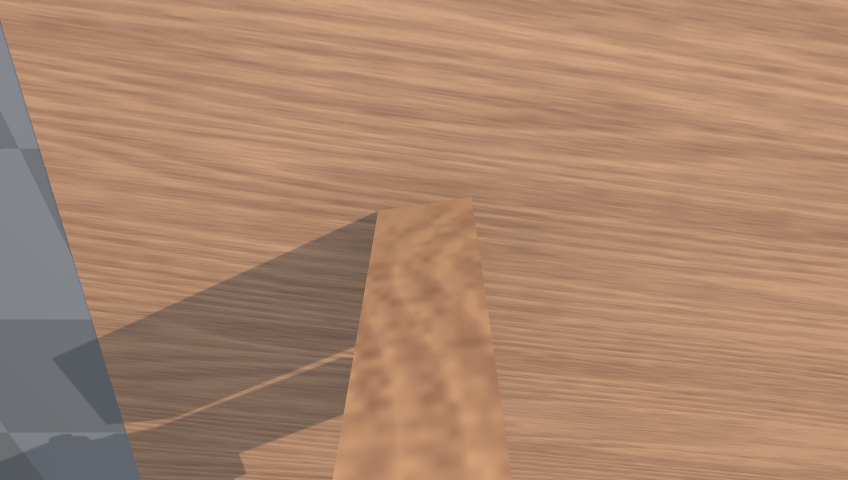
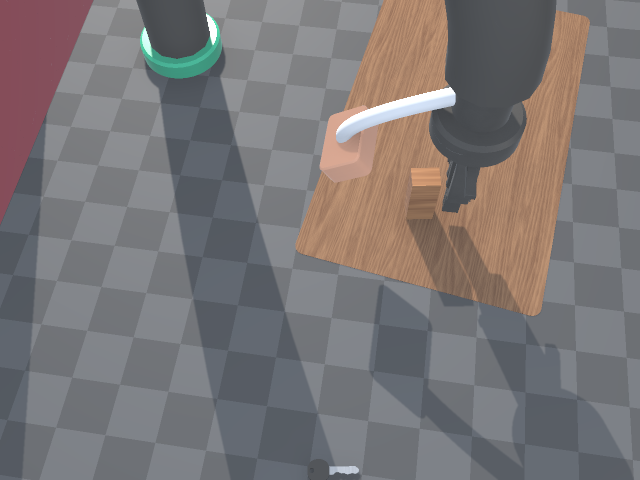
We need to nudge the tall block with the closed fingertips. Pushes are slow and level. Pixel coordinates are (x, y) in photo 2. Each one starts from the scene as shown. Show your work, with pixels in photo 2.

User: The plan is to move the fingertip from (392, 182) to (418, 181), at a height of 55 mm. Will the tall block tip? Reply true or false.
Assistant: Center of mass: (421, 194)
The push is 55 mm up, and the edge of the base is 13 mm past the center of mass.
Tipping takes table friction over about 0.2, and most tables have more.
Answer: true

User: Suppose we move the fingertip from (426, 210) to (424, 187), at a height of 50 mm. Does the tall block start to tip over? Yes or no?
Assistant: Center of mass: (421, 194)
The push is 50 mm up, and the edge of the base is 10 mm past the center of mass.
Tipping takes table friction over about 0.2, and most tables have more.
Answer: Yes
